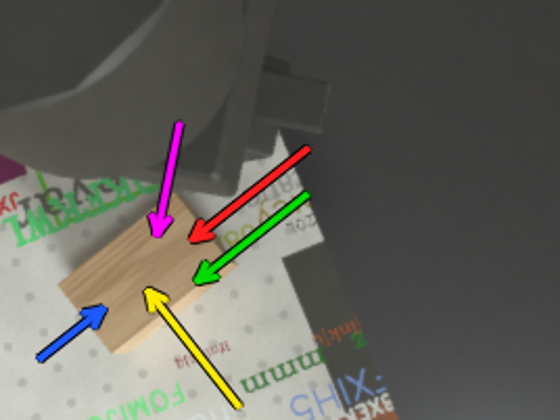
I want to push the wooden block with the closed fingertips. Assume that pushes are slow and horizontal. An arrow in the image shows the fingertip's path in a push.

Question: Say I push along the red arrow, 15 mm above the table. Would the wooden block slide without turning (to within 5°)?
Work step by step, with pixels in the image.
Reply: The push goes from [307, 149] to [192, 239].
In the image, it goes mostly left.
The center of mass is at [151, 274].
The push's line passes through the center of mass.
Pushing left, through the center of mass, slides it with almost no turn.
Answer: Yes
